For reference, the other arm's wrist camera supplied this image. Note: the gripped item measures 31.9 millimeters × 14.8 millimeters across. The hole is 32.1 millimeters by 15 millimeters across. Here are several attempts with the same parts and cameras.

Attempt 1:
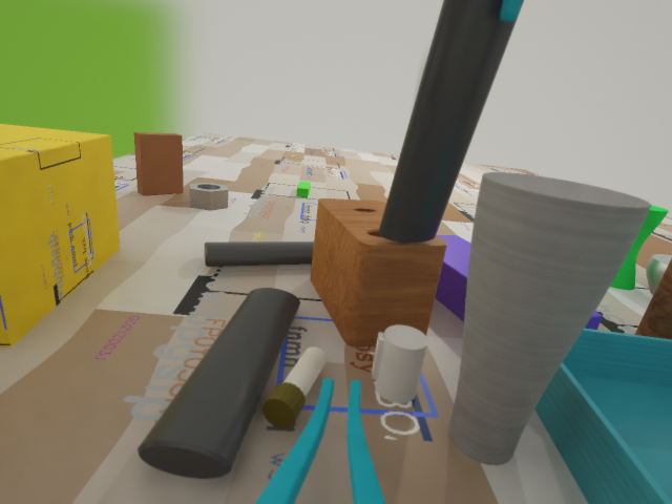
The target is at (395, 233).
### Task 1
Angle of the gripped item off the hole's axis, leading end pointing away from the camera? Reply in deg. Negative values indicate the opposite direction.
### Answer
+12

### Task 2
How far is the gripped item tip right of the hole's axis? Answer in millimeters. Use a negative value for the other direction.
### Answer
+6.0

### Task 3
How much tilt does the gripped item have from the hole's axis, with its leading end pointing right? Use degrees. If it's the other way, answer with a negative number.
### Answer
-6
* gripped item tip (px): (406, 236)

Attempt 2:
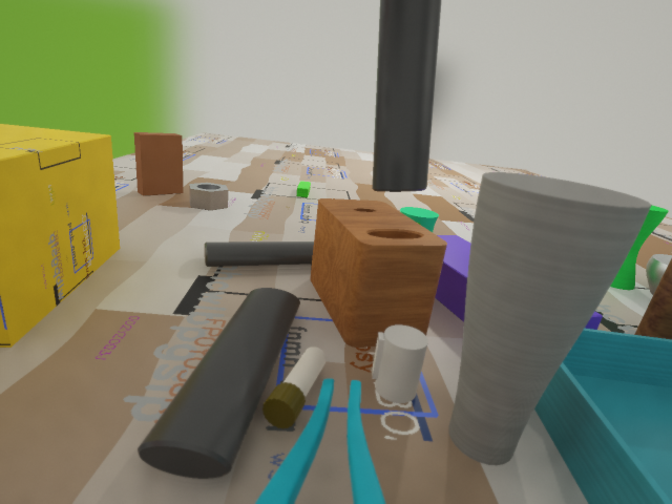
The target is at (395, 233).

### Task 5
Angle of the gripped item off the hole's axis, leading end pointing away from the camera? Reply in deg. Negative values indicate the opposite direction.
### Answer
-5

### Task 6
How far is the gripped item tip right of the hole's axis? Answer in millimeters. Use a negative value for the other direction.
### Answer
-1.6

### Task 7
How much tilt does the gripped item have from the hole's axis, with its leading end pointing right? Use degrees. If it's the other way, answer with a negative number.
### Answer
+6
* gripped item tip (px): (399, 190)

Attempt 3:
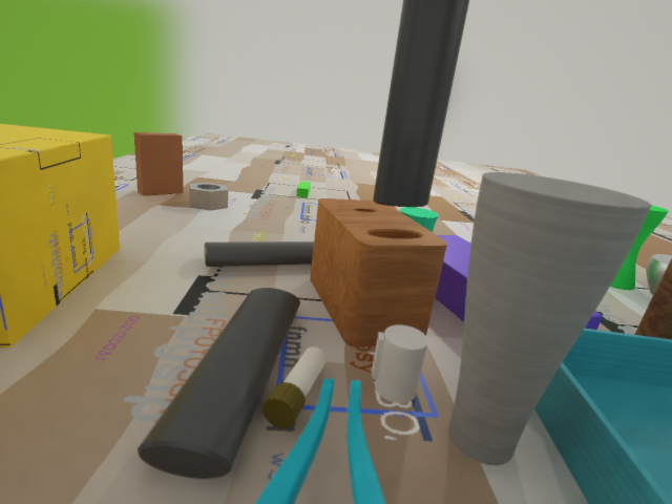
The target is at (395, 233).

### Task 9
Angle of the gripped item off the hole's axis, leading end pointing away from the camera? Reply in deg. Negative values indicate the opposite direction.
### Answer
0

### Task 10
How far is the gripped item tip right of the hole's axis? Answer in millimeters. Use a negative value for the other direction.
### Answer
0.0

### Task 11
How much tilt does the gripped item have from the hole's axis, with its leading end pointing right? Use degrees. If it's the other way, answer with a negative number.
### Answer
0
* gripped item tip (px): (400, 203)

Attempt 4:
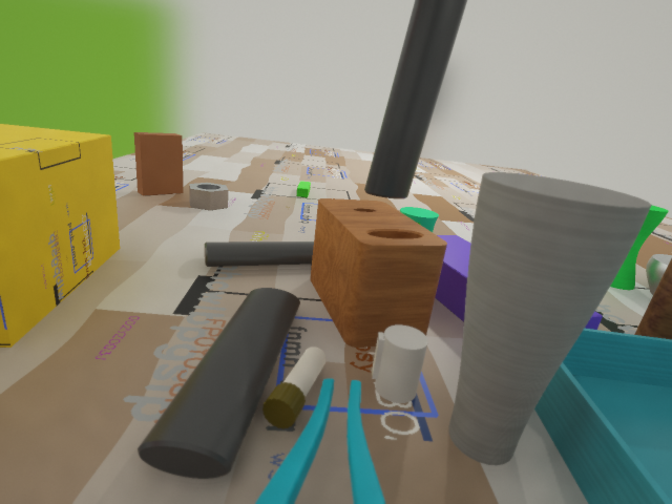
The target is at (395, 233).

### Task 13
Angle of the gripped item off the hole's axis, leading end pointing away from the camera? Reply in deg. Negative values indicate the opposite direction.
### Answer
-3

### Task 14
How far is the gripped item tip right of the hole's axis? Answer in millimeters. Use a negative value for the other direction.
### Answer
-8.3

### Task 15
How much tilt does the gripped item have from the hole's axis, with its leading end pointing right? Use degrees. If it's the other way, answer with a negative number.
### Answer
-7
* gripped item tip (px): (386, 195)

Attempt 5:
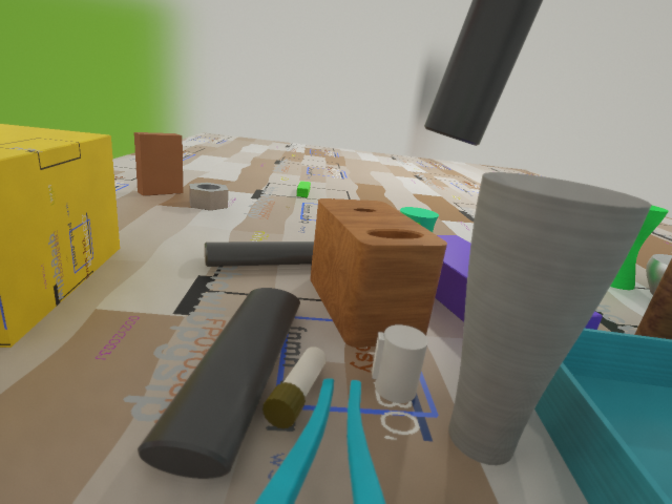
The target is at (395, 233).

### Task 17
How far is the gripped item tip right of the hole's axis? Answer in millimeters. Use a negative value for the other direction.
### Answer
+18.6

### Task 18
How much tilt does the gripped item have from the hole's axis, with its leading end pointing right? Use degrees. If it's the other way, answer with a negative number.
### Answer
-11
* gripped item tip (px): (451, 137)

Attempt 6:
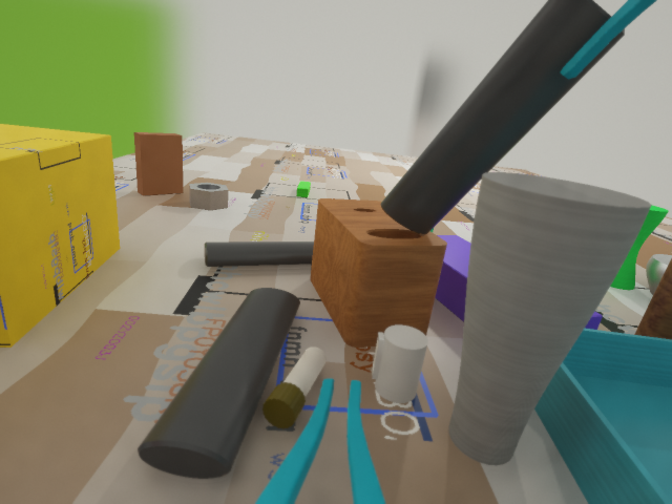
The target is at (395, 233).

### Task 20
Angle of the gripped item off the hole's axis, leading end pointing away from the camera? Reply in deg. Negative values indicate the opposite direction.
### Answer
+17

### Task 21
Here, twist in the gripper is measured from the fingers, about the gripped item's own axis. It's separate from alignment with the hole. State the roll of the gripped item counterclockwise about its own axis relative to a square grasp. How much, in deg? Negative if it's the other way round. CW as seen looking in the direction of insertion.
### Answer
-25

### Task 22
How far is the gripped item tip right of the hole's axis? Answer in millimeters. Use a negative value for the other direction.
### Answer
+2.9

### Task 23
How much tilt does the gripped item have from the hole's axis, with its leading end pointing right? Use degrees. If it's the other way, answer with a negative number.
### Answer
-28
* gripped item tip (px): (403, 219)

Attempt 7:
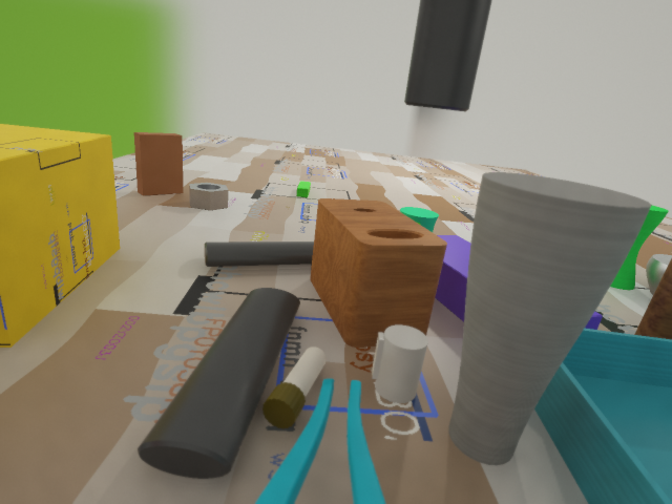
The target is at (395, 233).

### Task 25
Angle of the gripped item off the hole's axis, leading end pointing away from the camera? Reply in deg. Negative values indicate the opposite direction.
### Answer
0

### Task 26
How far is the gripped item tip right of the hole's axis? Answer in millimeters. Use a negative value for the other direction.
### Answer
+8.6

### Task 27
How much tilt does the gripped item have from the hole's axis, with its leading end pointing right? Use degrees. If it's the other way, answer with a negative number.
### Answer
+1
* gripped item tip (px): (436, 108)

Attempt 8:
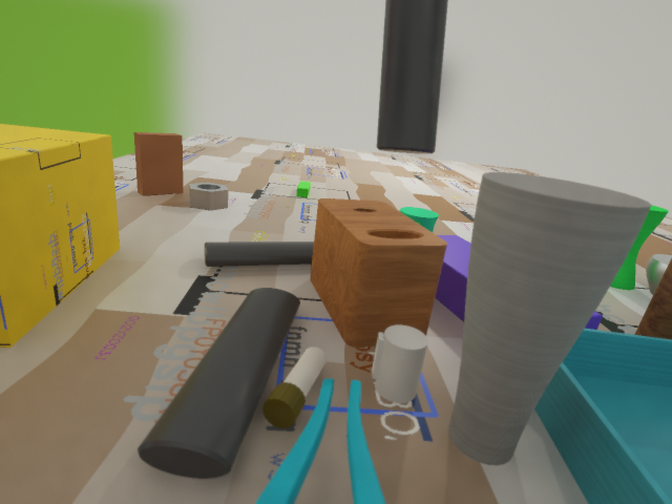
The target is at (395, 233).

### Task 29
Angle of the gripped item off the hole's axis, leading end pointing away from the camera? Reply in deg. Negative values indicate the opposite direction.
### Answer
-10

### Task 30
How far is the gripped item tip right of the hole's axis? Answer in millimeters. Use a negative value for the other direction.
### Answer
-1.9

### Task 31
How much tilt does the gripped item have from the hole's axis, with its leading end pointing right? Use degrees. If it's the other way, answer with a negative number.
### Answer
+6
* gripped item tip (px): (406, 151)
